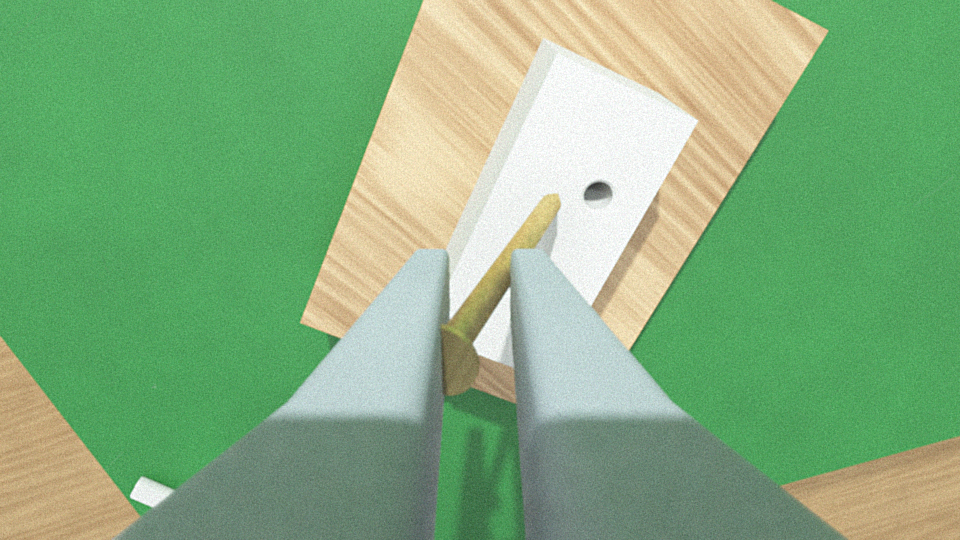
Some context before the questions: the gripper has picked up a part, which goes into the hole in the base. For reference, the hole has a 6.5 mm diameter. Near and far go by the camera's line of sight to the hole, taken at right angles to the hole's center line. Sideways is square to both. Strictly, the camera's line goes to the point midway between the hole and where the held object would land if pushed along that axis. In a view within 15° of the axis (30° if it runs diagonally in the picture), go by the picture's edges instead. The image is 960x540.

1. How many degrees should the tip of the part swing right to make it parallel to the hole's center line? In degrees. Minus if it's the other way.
-16.4
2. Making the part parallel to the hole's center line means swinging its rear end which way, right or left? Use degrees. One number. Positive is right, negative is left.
+16.4
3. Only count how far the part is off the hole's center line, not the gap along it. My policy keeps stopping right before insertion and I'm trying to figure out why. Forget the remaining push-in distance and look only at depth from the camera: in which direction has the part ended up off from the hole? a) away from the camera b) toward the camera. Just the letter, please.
b
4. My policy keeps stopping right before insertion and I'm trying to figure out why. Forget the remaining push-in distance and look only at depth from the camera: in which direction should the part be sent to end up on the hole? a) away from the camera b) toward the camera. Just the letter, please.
a
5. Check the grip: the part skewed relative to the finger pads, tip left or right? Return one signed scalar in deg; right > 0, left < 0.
+18.0
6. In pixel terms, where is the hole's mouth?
[598, 197]
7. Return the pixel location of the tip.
[557, 194]
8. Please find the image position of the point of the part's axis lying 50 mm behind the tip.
[487, 294]
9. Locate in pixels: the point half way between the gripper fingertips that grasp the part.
[479, 282]
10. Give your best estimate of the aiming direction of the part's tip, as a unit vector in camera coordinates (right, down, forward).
[0.31, -0.40, 0.86]
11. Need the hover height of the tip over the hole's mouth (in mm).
2.1 mm
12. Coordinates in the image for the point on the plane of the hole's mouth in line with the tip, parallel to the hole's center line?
[556, 191]
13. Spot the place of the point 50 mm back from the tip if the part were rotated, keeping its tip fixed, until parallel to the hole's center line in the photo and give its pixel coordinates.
[593, 300]
